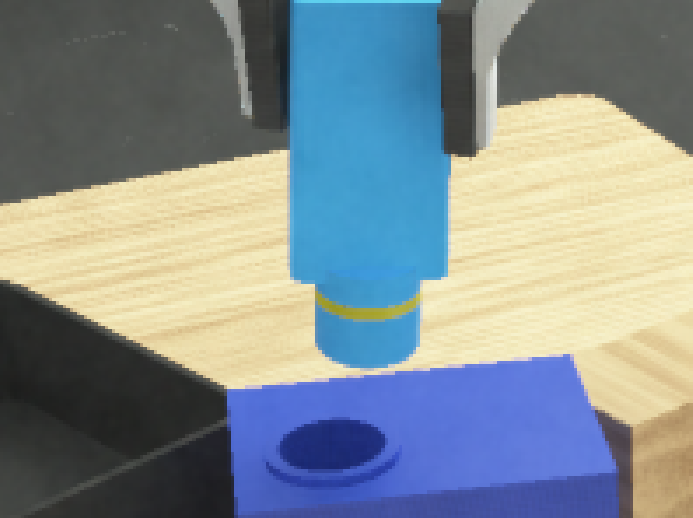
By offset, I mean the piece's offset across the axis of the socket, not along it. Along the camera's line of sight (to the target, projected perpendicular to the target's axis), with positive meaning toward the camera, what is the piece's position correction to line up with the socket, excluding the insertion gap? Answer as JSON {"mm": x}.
{"mm": 5.4}
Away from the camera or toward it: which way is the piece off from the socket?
away
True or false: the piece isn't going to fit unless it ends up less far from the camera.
True
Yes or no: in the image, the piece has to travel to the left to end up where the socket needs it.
Yes
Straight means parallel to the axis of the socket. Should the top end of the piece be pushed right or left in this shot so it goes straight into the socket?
Left.
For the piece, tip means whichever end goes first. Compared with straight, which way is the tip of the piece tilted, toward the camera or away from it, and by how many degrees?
Away from the camera, 4°
